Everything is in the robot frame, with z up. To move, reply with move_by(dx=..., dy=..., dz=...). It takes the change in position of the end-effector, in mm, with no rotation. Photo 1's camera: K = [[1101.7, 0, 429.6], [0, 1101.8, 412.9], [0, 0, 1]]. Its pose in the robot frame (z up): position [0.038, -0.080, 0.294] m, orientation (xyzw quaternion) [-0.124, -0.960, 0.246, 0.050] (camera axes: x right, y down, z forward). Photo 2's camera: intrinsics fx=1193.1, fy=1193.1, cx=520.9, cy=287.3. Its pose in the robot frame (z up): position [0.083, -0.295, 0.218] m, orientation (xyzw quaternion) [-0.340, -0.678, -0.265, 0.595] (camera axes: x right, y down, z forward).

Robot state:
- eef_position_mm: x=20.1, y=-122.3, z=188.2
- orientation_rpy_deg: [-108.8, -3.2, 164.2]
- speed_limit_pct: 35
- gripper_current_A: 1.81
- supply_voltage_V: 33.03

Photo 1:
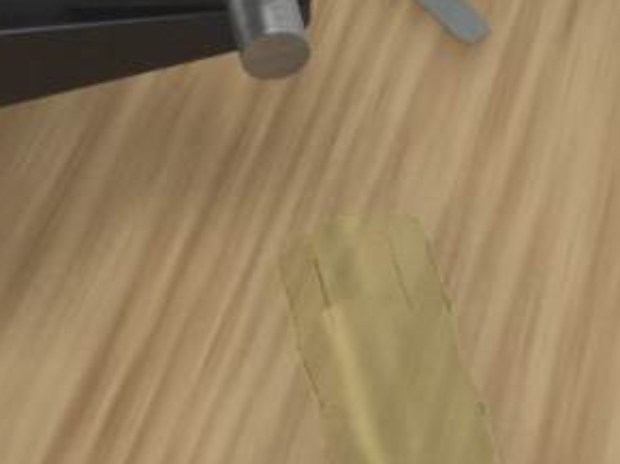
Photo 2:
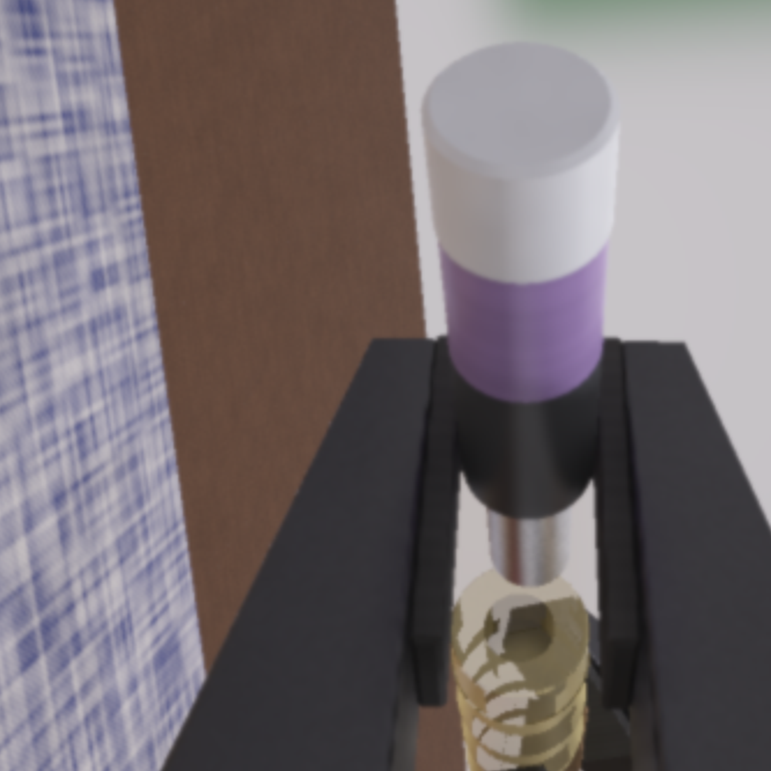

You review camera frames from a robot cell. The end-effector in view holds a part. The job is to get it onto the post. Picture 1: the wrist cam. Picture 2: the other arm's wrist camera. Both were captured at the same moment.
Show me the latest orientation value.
[-108.8, -3.2, 164.2]
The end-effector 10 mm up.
move_by(dx=0.0, dy=0.0, dz=10.0)
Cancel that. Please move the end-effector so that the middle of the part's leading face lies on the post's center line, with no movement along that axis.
move_by(dx=3.0, dy=0.2, dz=1.8)
